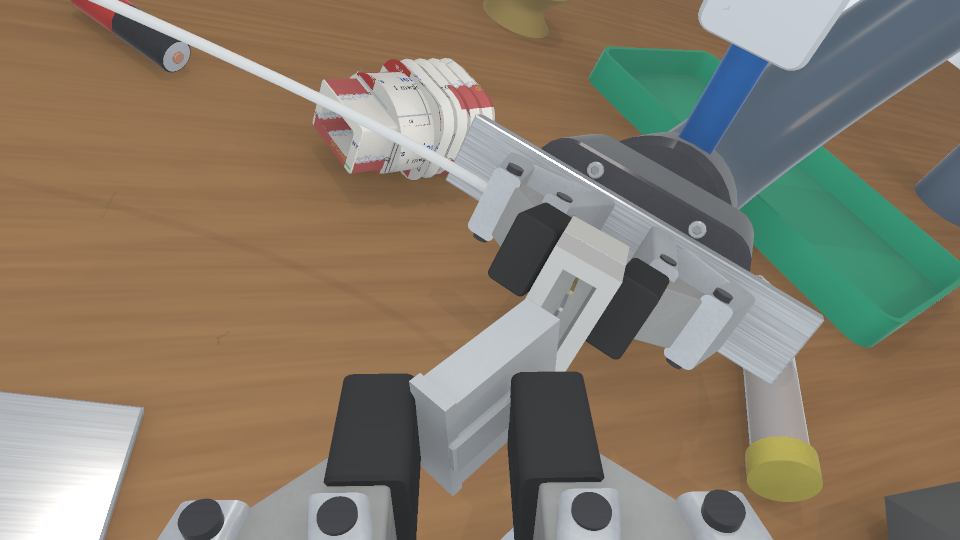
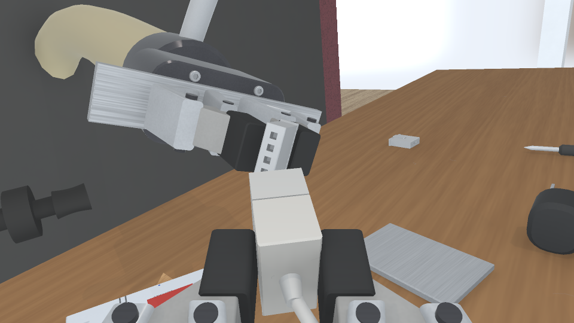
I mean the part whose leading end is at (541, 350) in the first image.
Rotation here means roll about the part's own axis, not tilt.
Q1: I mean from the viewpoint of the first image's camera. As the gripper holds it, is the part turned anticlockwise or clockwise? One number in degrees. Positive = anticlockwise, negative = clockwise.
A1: +2
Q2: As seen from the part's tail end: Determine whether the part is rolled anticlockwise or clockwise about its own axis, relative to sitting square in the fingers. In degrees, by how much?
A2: anticlockwise, 2°
